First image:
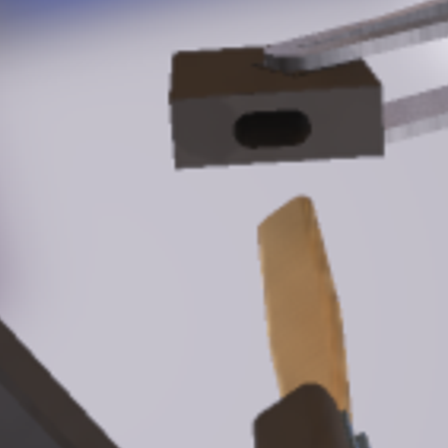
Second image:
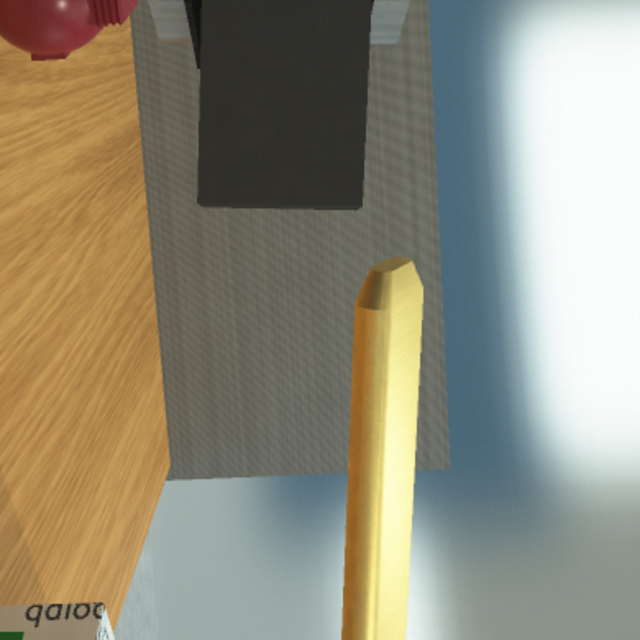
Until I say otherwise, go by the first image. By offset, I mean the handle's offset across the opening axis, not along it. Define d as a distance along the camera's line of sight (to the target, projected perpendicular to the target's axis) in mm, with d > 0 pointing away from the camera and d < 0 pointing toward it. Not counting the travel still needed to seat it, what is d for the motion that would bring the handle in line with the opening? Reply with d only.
-15
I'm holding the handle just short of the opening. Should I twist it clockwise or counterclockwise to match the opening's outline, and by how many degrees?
Clockwise, 34 degrees.
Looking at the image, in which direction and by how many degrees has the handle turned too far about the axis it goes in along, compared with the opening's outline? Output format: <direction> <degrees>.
counterclockwise 34
